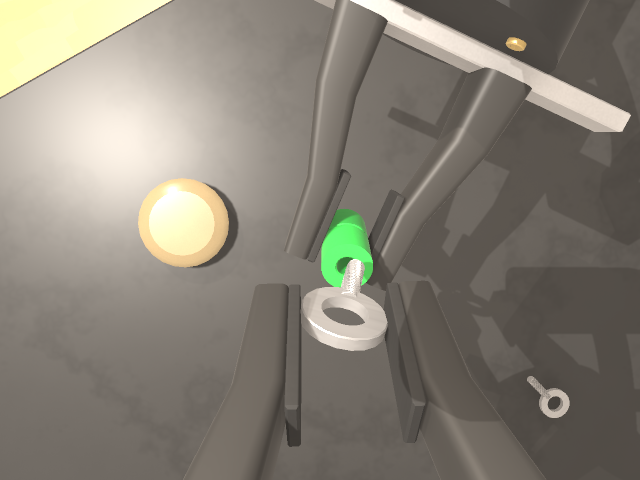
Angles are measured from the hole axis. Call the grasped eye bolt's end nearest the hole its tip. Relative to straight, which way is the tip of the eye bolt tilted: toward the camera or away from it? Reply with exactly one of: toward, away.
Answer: away
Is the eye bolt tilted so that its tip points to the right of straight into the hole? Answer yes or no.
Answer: yes
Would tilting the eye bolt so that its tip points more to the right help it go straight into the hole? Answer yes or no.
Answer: no
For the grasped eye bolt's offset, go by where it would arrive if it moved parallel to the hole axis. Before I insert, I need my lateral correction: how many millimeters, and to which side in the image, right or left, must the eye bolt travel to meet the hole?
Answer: 2.4 mm, left
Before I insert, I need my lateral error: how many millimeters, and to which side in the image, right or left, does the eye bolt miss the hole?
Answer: 2.4 mm, right
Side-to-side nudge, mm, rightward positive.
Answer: -2.4 mm
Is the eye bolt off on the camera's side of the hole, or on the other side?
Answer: the camera's side
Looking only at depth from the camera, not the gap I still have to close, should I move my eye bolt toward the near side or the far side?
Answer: Toward the far side.
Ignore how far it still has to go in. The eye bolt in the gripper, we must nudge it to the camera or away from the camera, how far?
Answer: Away from the camera, 4.0 mm.
